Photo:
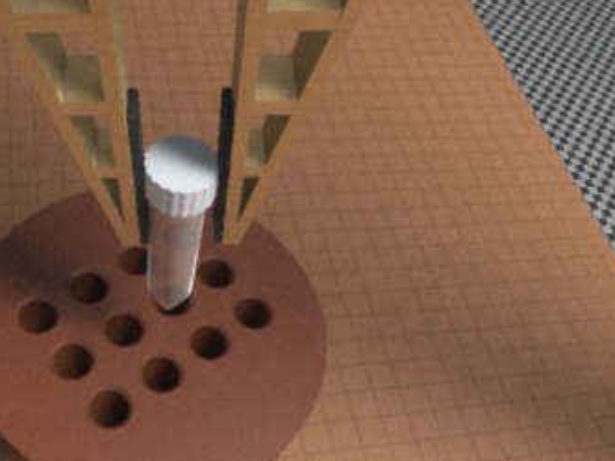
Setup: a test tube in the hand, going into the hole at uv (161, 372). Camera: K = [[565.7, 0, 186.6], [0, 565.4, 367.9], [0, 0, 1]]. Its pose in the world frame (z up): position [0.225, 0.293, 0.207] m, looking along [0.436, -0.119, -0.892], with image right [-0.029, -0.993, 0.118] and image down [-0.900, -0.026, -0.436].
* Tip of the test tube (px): (167, 304)
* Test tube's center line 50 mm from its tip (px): (181, 176)
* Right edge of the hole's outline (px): (180, 375)
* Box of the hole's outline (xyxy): [141, 355, 180, 390]
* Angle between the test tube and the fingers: 5°
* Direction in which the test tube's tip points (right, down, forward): [-0.09, 0.41, 0.91]
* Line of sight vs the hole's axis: 26°
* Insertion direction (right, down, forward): [-0.12, 0.44, 0.89]
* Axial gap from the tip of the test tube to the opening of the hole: 27.7 mm
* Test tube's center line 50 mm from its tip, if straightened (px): (188, 171)
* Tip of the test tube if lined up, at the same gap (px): (168, 329)
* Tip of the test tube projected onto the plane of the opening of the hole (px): (159, 350)
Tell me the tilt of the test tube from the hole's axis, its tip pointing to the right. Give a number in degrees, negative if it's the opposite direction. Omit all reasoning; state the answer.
2
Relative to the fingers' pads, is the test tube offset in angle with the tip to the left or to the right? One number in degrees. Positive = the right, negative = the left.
-5
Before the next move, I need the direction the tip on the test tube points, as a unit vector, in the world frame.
[0.03, -0.03, -1.00]
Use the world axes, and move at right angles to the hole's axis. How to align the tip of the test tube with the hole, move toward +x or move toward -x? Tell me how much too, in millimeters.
-x, 7.9 mm
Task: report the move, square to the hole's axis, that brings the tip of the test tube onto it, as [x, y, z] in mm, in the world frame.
[-7.9, -0.4, 0.0]
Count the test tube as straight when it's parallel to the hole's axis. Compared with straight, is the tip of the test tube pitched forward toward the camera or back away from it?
The tip is pitched back away from the camera.
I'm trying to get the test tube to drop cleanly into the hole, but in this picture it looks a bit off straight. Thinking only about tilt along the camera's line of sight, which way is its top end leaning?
Toward the camera
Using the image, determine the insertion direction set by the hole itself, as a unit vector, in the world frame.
[0.00, 0.00, -1.00]
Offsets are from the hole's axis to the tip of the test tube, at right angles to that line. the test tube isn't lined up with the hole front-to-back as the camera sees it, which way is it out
back, away from the camera
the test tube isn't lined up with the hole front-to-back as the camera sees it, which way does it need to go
forward, toward the camera
